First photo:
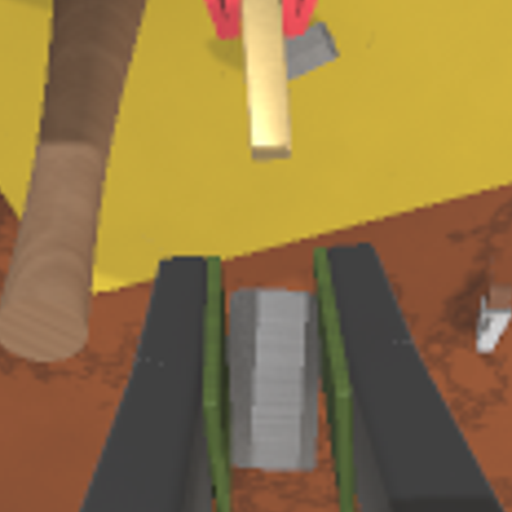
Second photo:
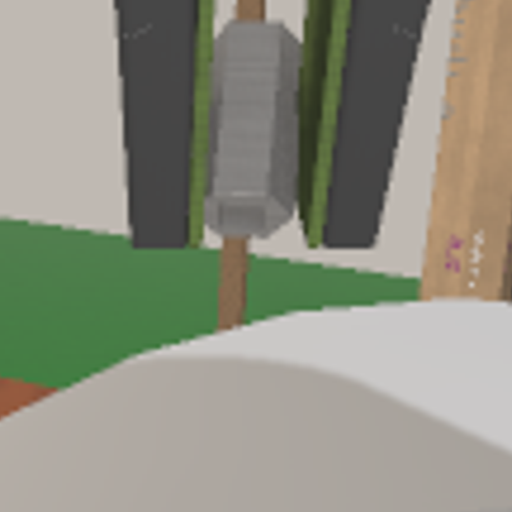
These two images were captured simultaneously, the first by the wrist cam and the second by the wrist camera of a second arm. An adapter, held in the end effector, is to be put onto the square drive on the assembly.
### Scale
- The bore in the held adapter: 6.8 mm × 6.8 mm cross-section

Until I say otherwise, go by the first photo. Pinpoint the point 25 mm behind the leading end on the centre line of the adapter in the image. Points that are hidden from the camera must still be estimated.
[268, 454]
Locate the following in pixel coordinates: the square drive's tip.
[271, 154]
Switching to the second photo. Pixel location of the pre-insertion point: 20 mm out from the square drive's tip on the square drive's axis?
[244, 189]
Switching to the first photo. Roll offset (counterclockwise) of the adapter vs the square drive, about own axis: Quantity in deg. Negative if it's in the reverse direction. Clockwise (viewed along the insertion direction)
-8.4
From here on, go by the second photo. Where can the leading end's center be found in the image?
[241, 217]
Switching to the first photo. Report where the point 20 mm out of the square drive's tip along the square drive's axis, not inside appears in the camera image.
[281, 282]
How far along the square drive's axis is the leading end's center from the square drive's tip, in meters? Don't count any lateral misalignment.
0.020 m
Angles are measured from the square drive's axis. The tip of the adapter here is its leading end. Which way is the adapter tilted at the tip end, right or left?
Right
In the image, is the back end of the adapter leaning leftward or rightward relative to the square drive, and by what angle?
Leftward, 7.2°
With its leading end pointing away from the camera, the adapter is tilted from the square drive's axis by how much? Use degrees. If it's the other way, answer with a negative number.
-4.5
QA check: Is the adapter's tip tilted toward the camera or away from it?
The tip is tilted 4.5° toward the camera.
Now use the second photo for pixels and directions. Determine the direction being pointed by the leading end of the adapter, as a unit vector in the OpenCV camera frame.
[-0.10, 0.97, -0.24]
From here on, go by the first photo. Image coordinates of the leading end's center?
[277, 293]
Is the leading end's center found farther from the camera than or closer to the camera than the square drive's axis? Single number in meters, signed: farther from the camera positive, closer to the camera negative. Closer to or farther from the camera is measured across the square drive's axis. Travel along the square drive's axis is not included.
0.009
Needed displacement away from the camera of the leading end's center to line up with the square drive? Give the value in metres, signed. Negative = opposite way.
-0.009
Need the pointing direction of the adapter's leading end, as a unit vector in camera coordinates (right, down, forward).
[0.05, -0.99, 0.15]
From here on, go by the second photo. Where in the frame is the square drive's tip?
[249, 335]
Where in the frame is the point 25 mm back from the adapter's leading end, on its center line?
[255, 59]
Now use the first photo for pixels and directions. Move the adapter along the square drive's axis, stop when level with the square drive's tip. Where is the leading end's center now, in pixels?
[268, 172]
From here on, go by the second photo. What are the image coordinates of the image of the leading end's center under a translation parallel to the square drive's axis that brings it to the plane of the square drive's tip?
[245, 355]
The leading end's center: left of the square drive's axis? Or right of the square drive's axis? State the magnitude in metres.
left, 0.001 m
